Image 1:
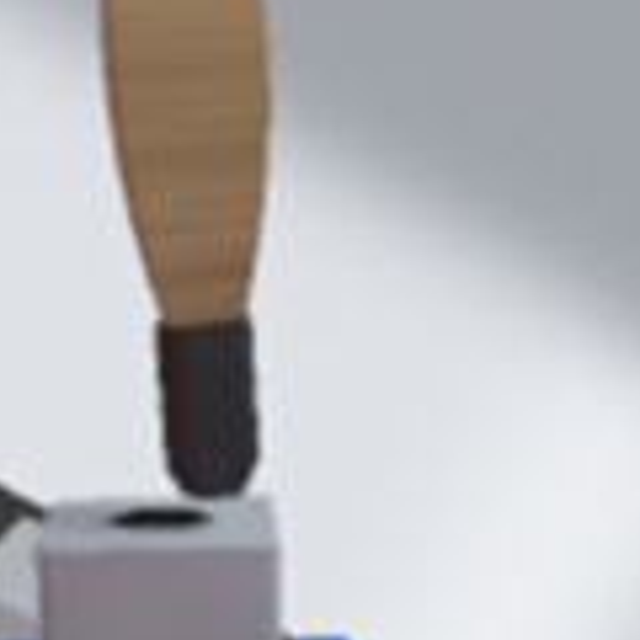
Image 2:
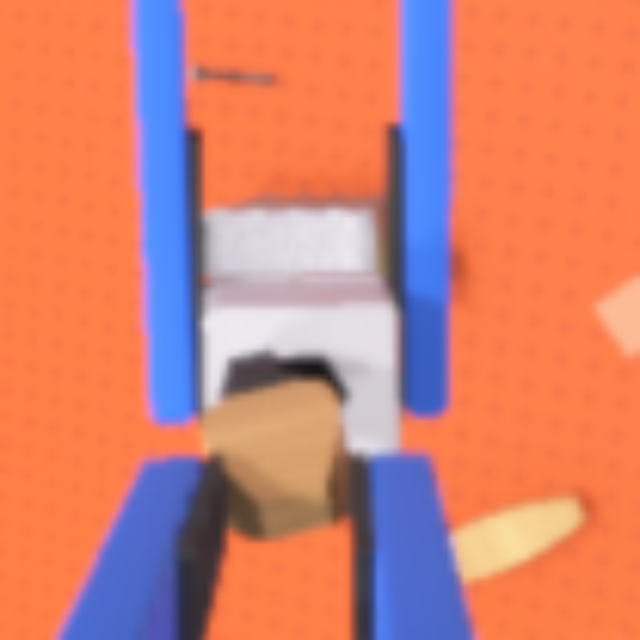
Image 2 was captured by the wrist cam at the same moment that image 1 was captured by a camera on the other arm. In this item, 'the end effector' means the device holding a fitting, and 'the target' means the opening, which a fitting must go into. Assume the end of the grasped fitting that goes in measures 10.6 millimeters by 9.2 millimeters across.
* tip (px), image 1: (215, 491)
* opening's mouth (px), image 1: (160, 518)
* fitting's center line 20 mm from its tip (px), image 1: (201, 300)
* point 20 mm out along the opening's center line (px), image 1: (153, 329)
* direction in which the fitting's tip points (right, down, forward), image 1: [0.07, 0.94, 0.32]
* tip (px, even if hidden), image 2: (256, 383)
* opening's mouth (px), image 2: (302, 395)
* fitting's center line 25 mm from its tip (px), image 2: (268, 420)
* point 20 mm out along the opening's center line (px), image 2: (308, 439)
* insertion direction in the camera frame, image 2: [-0.05, -0.23, 0.97]
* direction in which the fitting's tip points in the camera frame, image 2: [-0.09, -0.14, 0.99]
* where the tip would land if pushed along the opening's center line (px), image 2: (256, 377)
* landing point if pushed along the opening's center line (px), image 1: (216, 522)

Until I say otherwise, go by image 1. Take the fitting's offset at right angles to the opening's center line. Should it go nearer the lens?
No

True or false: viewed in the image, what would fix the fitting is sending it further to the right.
False

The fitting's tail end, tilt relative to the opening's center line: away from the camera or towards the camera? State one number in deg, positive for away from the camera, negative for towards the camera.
-5

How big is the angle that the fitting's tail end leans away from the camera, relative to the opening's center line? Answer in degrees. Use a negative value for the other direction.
-5

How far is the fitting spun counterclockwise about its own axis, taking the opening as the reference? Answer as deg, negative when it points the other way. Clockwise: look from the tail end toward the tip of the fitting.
+12

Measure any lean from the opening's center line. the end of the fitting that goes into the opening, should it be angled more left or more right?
left

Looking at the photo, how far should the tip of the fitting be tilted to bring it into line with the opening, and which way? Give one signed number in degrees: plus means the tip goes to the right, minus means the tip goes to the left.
-3°
